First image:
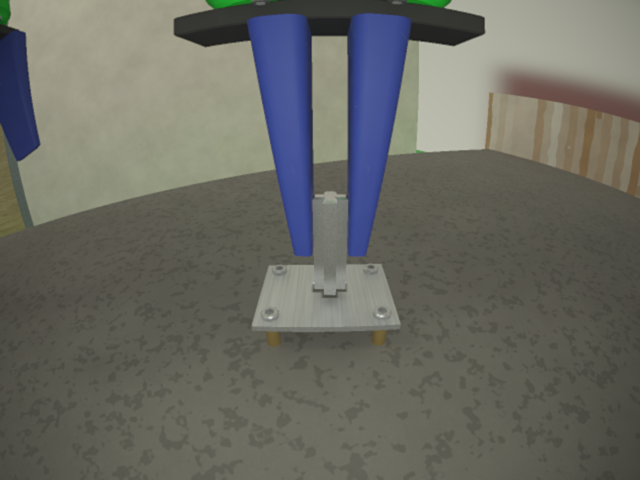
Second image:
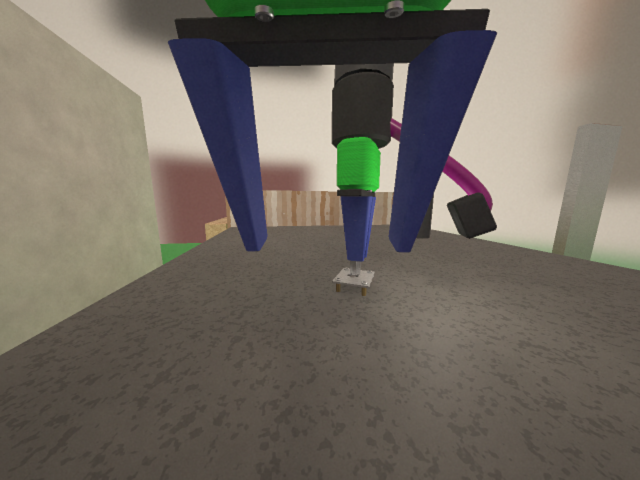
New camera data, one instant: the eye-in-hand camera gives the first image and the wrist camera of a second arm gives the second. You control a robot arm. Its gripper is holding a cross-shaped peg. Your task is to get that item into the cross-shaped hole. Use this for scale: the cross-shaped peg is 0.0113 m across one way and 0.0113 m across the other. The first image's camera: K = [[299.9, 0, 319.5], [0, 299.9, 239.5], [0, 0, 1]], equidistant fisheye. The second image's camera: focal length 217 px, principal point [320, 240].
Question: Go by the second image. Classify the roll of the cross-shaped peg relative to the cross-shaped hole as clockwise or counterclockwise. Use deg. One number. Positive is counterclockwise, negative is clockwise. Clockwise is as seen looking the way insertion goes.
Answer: -2

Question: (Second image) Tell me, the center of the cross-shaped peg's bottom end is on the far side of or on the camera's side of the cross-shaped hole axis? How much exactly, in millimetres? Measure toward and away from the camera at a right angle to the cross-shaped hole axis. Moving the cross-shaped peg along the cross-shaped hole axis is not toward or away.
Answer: 0 mm

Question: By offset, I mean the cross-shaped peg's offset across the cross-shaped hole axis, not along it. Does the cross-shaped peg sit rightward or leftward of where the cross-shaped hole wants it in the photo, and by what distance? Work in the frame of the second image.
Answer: Rightward, 3 mm
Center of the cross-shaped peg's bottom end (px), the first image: [329, 287]
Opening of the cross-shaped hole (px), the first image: [329, 287]
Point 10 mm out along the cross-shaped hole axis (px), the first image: [329, 265]
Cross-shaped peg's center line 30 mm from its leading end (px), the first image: [330, 211]
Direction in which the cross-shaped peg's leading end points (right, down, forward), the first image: [0.01, 0.90, 0.43]
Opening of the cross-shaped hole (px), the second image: [352, 275]
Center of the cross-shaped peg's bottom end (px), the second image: [355, 274]
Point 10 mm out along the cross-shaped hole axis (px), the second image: [352, 267]
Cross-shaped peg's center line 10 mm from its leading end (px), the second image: [355, 265]
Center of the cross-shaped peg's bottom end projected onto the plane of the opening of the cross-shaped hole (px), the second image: [355, 275]
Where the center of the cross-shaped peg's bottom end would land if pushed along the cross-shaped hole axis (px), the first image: [329, 291]

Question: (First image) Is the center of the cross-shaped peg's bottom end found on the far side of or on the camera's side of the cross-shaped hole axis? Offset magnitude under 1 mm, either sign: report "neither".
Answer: Camera's side

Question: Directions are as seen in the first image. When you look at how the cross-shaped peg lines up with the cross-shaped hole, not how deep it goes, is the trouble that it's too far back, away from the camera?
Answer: No
